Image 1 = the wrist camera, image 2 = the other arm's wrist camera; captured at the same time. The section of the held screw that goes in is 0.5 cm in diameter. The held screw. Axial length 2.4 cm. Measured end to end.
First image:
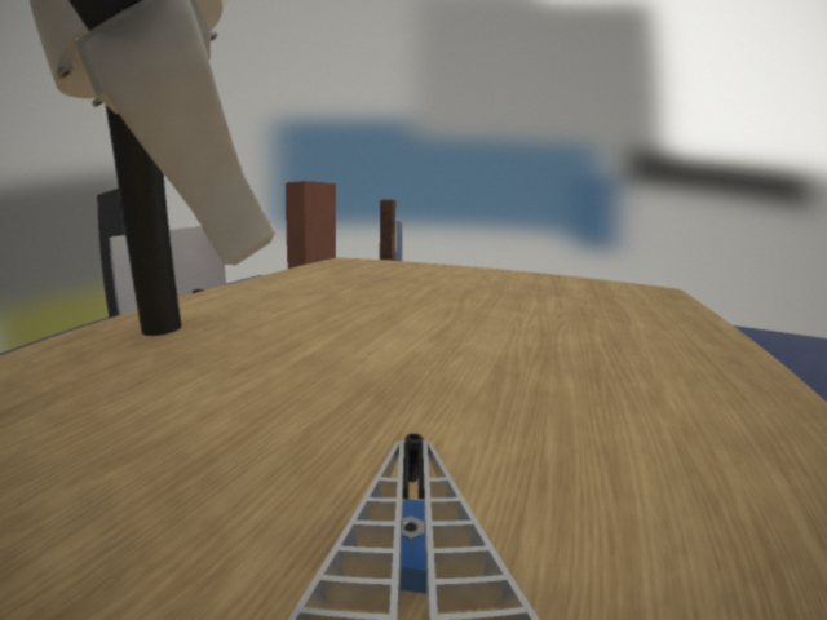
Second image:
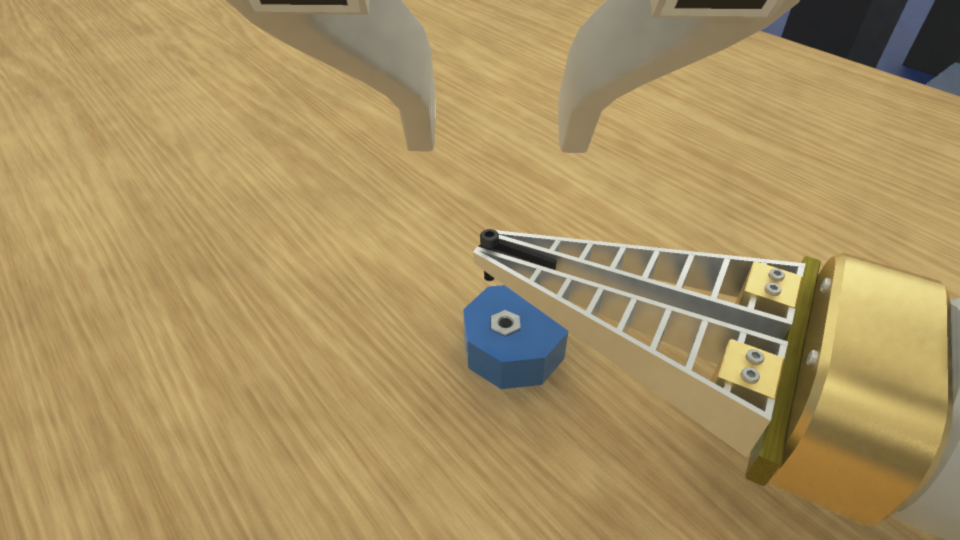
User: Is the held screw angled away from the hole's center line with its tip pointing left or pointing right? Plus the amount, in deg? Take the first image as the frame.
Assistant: Left, 1°
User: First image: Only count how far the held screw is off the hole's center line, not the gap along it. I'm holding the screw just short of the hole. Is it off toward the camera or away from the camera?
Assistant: It's off away from the camera.
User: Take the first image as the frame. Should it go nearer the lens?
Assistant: Yes
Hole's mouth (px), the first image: [410, 526]
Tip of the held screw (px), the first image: [412, 479]
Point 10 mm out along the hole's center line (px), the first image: [410, 512]
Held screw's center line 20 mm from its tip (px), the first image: [413, 444]
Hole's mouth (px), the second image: [505, 321]
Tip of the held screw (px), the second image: [489, 277]
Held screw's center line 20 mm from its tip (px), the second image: [489, 241]
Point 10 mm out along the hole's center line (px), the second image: [506, 306]
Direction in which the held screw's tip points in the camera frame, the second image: [0.01, 0.73, 0.68]
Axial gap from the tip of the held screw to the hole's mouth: 24 mm
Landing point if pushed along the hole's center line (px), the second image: [489, 314]
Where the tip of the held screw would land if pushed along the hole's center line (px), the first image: [411, 514]
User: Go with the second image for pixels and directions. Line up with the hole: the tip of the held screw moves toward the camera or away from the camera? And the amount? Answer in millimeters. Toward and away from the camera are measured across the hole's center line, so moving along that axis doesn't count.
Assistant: Toward, 4 mm
